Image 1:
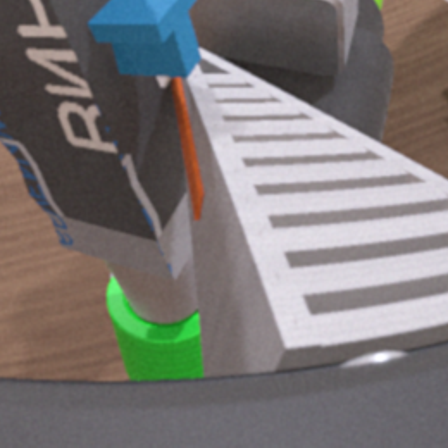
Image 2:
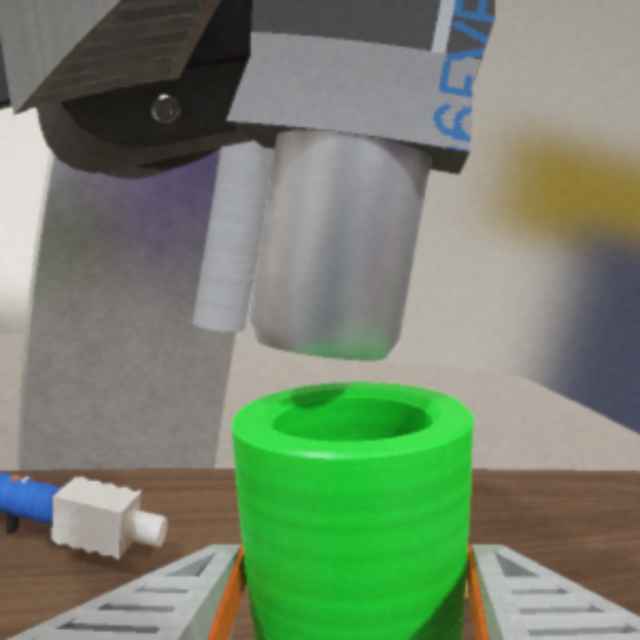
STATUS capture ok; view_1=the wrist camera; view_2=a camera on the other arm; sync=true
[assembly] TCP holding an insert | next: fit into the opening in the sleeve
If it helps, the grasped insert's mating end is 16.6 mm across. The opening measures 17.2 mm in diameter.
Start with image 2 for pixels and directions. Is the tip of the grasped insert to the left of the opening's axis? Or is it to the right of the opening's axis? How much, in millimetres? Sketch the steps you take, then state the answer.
Tip at (321, 347), opening at (352, 411)
Gap along the axis ≈ 6.2 mm
Pushed straight in, it lands at (323, 401)
Its miss has a component of 28.7 px left
Scale that way ≈ 9.13 px/mm
Offset = 28.7 / 9.13 = 3.1 mm
Final answer: Left, 3.1 mm
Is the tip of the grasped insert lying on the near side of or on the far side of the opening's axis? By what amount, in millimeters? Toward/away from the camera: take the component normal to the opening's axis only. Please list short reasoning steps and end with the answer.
Image 2: tip at (321, 347), opening at (352, 411)
Image 1: tip at (170, 293), opening at (165, 291)
Let g be the gap along the axis, d the offset away from image 2's camera, and s the offset to the right in image 2
s ≈ -3.1 mm
In image 2 it looks 7.1 mm out along the axis: 0.96 g + 0.3 d + 0.01 s = 7.1
In image 1 it looks -0.6 mm out along the axis: 0.57 g - 0.73 d + 0.38 s = -0.6
Solving: g = 6.2 mm, d = 4.0 mm
Final answer: Far side, 4.0 mm
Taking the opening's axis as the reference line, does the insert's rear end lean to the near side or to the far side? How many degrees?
Far side, 4 deg
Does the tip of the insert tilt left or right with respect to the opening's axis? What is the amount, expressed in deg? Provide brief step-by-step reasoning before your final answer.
Tip at (321, 347)
30 mm back along its center line: (366, 82)
If it were straight, that would be at (319, 74)
The difference has a component of 47.8 px right
At about 9.56 px/mm, that's 47.8 / 9.56 = 5.0 mm
Its rear end leans asin(5.0 / 30) = 10° that way, so its tip points left
Final answer: Left, 10 deg
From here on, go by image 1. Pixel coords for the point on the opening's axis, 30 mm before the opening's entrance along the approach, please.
(153, 197)
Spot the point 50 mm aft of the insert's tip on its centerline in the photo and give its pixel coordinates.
(83, 106)
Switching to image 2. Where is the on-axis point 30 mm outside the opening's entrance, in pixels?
(350, 126)
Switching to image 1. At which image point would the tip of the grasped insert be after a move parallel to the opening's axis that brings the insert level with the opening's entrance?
(172, 309)
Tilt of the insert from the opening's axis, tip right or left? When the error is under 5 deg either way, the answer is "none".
Right
